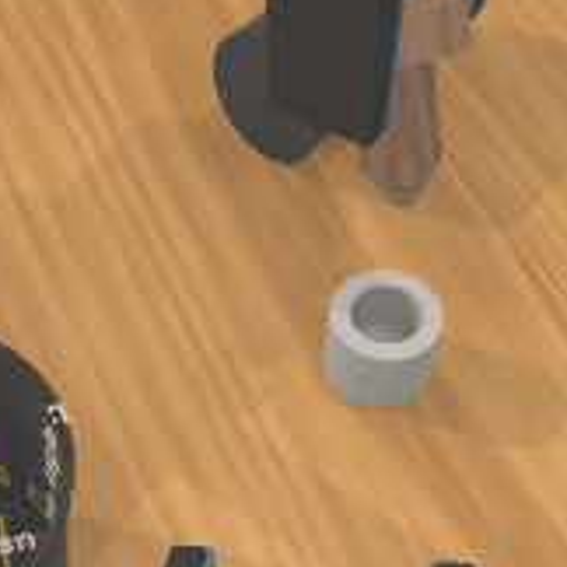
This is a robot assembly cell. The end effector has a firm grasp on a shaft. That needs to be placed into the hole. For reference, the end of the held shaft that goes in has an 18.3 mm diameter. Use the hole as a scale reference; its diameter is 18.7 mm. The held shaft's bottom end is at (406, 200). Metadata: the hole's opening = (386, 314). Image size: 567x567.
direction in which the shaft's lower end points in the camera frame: [0.20, 0.59, 0.78]
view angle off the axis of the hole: 40 degrees
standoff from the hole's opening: 29 mm
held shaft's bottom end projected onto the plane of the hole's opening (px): (390, 285)

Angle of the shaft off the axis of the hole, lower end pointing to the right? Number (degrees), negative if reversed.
15

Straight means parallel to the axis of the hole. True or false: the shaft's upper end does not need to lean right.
false

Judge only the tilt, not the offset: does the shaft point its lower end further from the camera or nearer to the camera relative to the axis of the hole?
nearer

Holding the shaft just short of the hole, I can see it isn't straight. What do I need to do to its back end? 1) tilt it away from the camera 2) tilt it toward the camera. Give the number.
2

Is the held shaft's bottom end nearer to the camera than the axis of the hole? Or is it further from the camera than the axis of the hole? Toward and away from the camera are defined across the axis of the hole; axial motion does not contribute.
further

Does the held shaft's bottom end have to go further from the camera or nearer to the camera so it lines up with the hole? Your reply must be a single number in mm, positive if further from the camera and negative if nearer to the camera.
-10
